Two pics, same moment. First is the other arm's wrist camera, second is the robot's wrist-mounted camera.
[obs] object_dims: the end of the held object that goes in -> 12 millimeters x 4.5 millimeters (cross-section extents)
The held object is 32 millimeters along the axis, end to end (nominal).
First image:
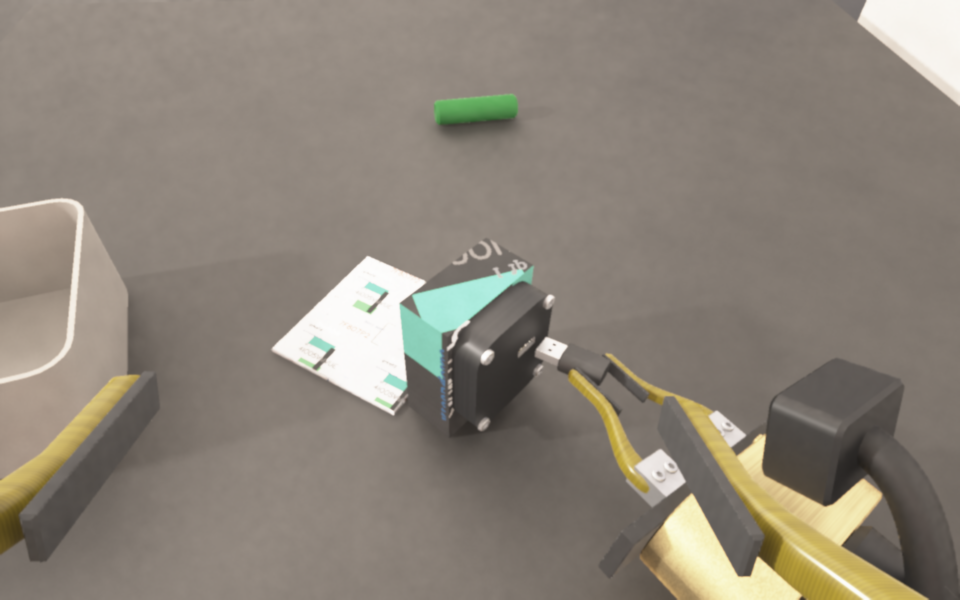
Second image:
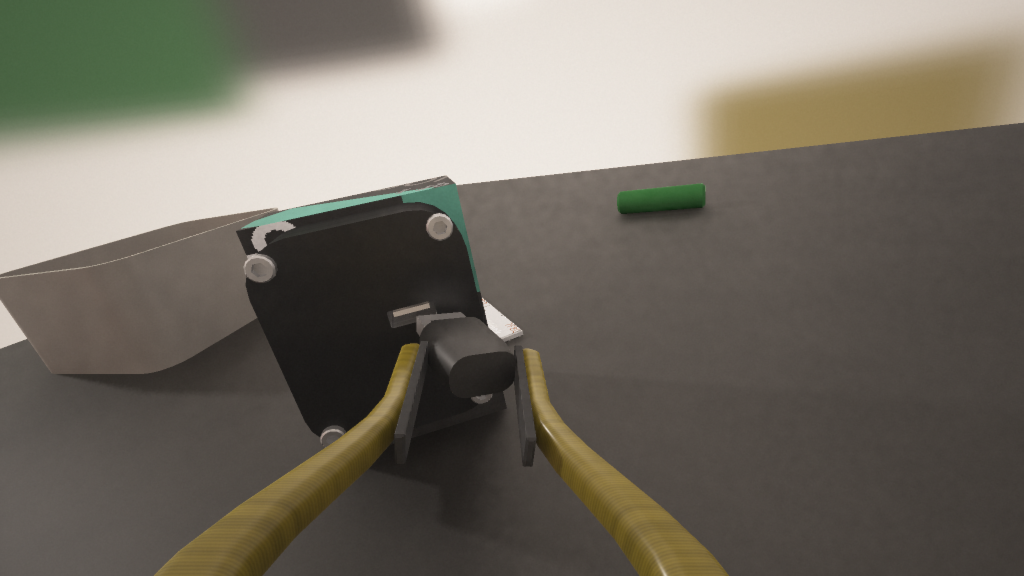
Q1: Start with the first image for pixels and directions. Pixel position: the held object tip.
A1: [540, 346]

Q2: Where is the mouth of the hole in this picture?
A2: [526, 347]

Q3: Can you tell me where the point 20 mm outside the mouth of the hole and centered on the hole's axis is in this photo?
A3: [561, 370]

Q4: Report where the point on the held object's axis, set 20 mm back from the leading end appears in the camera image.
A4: [579, 363]

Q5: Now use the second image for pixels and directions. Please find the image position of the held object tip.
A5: [439, 321]

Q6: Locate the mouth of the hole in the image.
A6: [412, 314]

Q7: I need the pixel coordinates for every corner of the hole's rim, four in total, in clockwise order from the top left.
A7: [386, 312], [433, 299], [437, 316], [391, 328]

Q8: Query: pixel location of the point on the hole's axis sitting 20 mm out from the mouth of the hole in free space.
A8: [414, 348]

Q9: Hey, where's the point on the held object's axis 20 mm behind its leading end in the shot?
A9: [463, 350]

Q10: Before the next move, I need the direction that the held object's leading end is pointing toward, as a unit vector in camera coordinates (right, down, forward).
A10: [-0.42, -0.25, 0.87]

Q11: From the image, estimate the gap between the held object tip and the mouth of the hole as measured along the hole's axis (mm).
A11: 3.5 mm

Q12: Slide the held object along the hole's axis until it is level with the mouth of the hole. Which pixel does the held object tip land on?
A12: [438, 316]

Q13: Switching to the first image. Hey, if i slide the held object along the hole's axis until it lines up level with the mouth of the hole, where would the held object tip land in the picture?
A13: [534, 342]

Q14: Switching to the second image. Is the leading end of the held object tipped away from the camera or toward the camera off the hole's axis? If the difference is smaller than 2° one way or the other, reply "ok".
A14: away

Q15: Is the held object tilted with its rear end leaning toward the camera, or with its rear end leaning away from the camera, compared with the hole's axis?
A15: toward

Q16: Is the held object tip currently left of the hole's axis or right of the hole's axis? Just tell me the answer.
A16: right

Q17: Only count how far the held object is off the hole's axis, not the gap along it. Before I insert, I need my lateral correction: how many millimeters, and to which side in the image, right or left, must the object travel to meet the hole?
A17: 6.6 mm, left

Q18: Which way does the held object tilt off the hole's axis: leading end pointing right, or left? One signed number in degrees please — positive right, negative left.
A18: -11

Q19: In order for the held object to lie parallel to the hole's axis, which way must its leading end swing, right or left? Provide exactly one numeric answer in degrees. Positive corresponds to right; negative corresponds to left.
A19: 11

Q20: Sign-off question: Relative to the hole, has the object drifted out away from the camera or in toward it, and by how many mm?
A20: Out away from the camera, 1.7 mm

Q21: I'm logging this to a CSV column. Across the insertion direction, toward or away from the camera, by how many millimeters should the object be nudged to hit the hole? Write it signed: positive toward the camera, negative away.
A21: 1.7

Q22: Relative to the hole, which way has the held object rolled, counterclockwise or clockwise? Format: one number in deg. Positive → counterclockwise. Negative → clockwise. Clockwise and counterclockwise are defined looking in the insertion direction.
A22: -15

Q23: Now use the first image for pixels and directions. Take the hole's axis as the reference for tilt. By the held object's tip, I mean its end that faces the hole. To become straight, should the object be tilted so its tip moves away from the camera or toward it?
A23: It should be tilted so its tip moves away from the camera.

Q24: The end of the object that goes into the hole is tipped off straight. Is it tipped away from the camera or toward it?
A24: toward
